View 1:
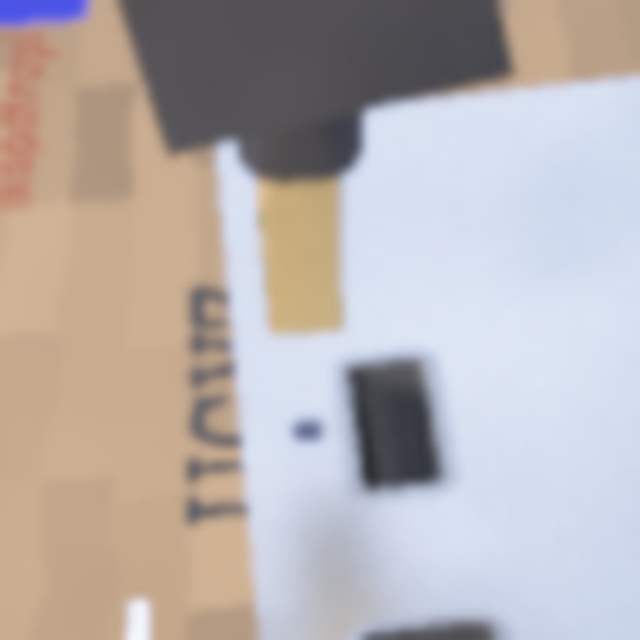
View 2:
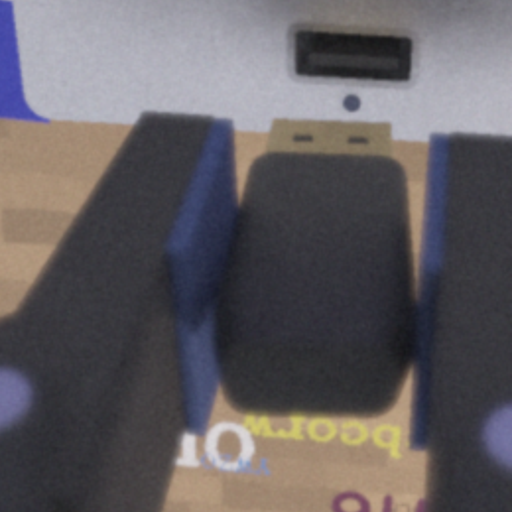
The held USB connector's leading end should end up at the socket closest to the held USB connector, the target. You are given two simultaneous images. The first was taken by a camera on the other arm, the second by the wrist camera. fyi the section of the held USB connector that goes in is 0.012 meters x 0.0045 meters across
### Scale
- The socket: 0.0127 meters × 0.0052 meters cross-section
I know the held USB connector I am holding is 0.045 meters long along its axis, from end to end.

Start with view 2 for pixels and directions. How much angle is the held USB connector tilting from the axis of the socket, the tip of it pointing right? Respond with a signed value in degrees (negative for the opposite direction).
-3
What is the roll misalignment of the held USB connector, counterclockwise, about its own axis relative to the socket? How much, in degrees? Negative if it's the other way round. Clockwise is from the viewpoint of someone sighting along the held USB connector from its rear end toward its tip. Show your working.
Across its tip, its midline runs from [272, 138] to [390, 142]
Matched to the socket, that would run from [272, 138] to [390, 142]
So it's rolled about 0°
Answer: 0
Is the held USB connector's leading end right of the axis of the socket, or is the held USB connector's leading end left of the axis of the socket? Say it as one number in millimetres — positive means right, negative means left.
-0.3
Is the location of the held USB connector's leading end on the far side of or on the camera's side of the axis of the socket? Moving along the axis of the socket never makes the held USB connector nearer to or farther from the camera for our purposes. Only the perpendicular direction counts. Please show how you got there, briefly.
View 2: tip at [331, 140], socket at [353, 56]
View 1: tip at [299, 273], socket at [394, 423]
Let g be the gap along the axis, d the offset away from view 2's camera, and s the offset to the right in view 2
s ≈ -0.3 mm
In view 2 it looks 8.7 mm out along the axis: 0.35 g + 0.94 d = 8.7
In view 1 it looks 9.5 mm out along the axis: 0.77 g + 0.09 d - 0.63 s = 9.5
Solving: g = 11.5 mm, d = 5.0 mm
Answer: far side
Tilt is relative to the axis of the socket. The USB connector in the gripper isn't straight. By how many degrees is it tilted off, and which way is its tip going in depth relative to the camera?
4°, tip away from the camera
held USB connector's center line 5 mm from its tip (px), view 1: [297, 207]
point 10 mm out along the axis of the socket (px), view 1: [382, 295]
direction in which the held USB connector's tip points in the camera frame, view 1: [0.00, 0.73, 0.68]
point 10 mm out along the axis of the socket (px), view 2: [345, 90]
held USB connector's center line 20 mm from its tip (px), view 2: [324, 223]
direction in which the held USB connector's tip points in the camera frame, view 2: [-0.05, -0.43, 0.90]
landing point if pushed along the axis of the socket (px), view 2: [341, 97]
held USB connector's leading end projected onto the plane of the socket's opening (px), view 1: [315, 420]
